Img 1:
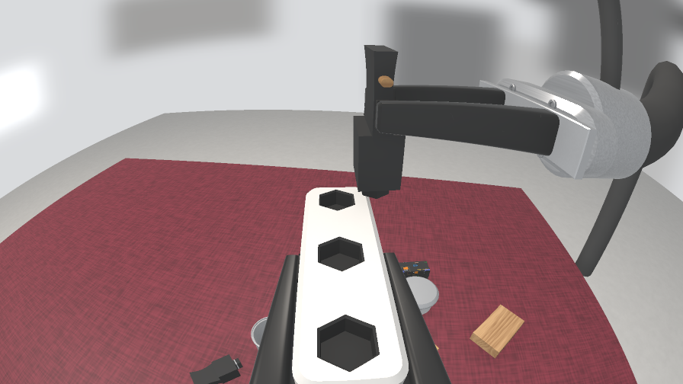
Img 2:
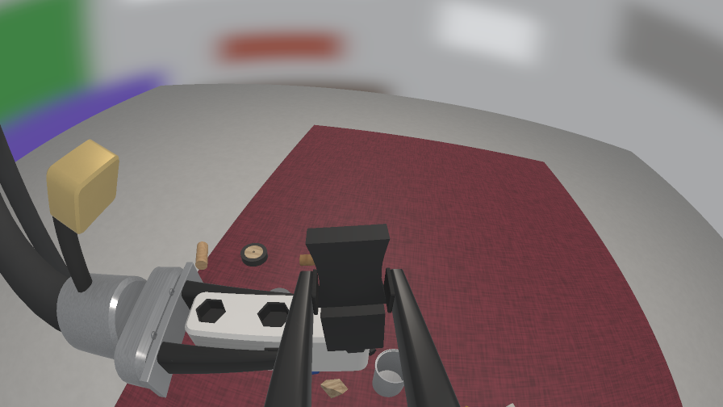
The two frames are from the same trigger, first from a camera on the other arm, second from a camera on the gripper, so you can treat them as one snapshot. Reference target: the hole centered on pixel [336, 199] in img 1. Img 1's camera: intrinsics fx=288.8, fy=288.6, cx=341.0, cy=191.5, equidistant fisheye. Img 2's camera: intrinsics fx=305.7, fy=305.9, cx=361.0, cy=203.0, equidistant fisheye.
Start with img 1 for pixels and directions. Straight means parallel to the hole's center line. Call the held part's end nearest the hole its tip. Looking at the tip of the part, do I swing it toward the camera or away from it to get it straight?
Toward

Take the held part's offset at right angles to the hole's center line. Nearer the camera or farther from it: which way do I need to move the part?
Nearer the camera.

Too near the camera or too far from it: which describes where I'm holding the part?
Too far from it.

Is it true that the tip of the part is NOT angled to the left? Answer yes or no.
yes

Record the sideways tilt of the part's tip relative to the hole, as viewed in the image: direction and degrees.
Right, 2°

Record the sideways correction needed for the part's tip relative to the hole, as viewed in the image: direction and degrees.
Left, 2°

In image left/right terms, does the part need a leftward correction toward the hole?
Yes

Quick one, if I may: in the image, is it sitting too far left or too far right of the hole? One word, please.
right
